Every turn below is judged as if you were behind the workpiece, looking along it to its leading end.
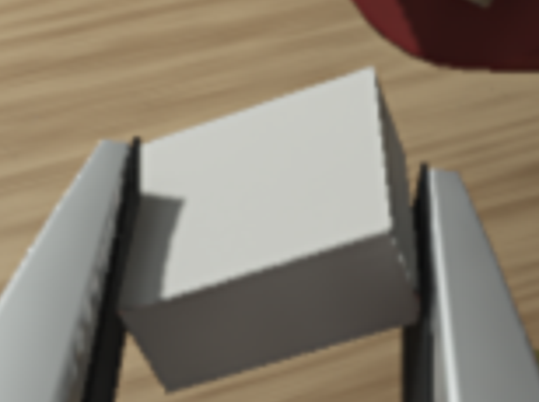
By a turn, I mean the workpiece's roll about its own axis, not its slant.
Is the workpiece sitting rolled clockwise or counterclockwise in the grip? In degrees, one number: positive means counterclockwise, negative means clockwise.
25.1
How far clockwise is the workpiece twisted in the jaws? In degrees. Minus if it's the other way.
-25.1
